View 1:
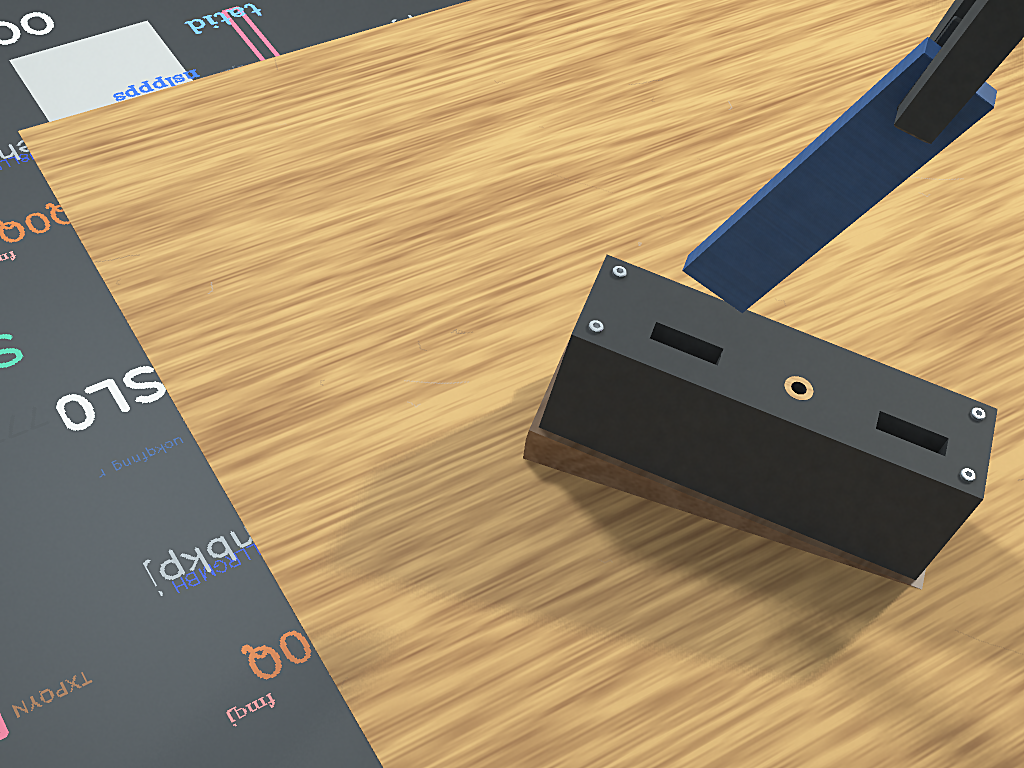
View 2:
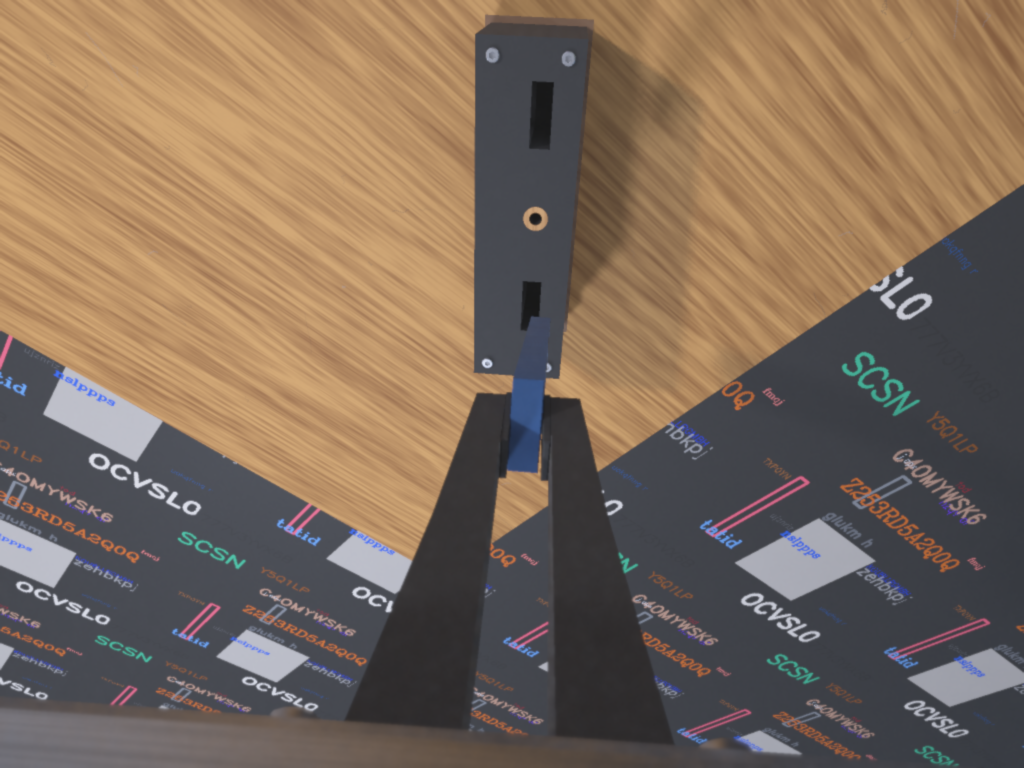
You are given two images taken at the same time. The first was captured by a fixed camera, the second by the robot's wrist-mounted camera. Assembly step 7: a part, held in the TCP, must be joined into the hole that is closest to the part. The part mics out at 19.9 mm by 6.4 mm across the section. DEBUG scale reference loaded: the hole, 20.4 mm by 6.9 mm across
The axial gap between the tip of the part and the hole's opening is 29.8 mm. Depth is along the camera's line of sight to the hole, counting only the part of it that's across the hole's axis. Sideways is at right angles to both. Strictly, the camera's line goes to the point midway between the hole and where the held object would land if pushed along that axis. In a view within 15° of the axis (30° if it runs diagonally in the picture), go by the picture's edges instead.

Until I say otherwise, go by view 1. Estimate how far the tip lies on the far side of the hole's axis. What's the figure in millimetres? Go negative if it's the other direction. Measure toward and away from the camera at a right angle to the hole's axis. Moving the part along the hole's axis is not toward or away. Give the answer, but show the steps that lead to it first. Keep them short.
View 1: tip at (714, 284), hole at (686, 343)
View 2: tip at (538, 346), hole at (530, 306)
Let g be the gap along the axis, d the offset away from view 1's camera, and s the offset to the right in view 1
s ≈ 0.3 mm
In view 1 it looks 17.1 mm out along the axis: 0.68 g + 0.73 d = 17.1
In view 2 it looks 4.5 mm across the axis (right is positive): -1.0 d - 0.02 s = 4.5
Solving: g = 30.0 mm, d = -4.5 mm
=> -4.5
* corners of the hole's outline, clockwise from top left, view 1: (656, 321), (723, 348), (717, 365), (649, 338)
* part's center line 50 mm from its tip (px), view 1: (838, 177)
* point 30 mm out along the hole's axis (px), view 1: (719, 272)
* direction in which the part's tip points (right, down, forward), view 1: [-0.48, 0.45, 0.76]
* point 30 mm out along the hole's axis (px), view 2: (525, 345)
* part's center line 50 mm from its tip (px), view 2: (533, 381)
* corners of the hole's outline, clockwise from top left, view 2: (522, 280), (541, 282), (538, 331), (520, 330)
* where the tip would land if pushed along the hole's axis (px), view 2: (542, 307)
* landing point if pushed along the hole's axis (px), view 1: (682, 354)
